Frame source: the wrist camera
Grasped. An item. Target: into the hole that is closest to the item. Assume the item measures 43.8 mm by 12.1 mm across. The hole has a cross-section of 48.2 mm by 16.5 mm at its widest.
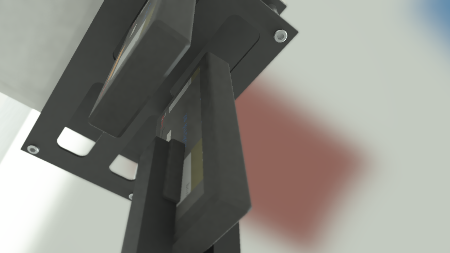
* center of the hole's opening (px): [212, 65]
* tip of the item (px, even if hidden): [191, 93]
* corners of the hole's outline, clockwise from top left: [233, 10], [263, 34], [196, 111], [167, 93]
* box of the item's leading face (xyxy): [160, 53, 226, 127]
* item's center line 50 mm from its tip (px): [191, 170]
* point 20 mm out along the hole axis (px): [212, 89]
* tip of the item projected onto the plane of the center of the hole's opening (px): [191, 90]
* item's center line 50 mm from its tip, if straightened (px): [184, 168]

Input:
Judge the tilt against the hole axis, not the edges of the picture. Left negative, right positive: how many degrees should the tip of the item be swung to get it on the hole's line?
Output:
3°

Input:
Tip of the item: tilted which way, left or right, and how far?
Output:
3° to the left

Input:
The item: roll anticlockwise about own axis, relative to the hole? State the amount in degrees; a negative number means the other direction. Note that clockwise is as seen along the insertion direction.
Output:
3

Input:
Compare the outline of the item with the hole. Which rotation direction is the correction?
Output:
Clockwise

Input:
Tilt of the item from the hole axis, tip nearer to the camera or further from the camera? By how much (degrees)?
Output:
nearer, 1°

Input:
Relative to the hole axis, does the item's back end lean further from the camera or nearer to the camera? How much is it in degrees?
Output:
further, 1°

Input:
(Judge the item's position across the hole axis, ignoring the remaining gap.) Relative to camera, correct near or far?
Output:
Near

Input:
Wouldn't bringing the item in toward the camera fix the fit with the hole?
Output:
Yes
